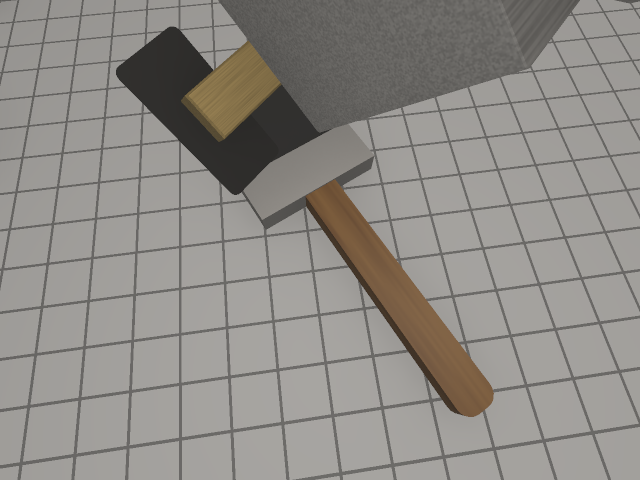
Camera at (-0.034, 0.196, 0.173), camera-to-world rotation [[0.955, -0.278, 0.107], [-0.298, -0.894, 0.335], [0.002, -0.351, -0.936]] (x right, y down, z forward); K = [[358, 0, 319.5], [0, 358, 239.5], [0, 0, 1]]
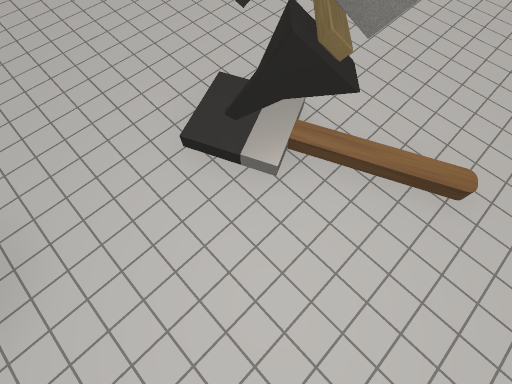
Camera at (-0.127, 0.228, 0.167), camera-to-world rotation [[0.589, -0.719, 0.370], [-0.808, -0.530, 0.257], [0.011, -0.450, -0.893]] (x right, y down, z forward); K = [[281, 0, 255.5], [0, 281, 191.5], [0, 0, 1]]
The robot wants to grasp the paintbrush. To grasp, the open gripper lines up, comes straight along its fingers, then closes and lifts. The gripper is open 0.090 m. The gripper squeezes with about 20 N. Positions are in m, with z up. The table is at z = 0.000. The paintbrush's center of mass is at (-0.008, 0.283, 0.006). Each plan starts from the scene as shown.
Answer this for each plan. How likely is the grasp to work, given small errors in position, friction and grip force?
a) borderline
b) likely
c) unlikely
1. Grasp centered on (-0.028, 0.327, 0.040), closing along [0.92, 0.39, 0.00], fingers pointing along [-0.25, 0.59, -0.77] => c
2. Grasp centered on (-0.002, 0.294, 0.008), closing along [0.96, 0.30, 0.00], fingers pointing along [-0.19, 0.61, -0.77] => b
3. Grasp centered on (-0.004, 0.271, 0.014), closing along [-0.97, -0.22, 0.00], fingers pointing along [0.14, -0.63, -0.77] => c
